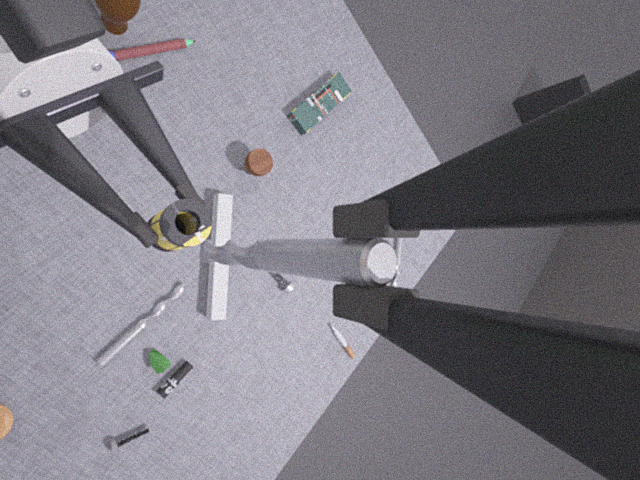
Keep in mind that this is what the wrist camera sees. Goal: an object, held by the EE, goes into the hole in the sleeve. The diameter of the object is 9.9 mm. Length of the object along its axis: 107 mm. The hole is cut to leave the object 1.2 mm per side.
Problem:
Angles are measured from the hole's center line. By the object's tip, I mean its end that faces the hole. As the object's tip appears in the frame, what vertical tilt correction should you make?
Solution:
Tip tilted down
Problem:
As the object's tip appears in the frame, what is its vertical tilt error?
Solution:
Tip tilted up
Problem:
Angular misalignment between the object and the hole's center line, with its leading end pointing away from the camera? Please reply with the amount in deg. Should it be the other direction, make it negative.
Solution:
1.6
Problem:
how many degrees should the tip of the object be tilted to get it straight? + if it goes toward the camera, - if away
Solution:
+1.6°
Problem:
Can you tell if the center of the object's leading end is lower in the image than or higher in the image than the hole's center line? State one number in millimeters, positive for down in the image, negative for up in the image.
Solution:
14.6
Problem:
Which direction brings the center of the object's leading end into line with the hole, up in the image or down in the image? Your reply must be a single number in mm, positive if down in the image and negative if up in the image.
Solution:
-14.6
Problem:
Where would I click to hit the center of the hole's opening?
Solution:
(188, 222)
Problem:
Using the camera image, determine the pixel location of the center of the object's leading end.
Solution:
(205, 250)
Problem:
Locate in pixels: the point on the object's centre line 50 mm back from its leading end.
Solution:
(256, 254)
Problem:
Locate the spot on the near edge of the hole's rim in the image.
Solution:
(175, 226)
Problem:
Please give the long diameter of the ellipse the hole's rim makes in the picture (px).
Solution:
27 px
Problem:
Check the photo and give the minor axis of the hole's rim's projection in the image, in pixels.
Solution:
25 px
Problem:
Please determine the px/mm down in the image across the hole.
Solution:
2.1
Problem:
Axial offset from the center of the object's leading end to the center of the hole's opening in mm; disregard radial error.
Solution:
21.6 mm
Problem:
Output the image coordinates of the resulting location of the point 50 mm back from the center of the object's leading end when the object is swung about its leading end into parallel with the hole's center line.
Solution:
(256, 240)
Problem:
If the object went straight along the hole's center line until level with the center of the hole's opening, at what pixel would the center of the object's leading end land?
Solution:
(190, 253)
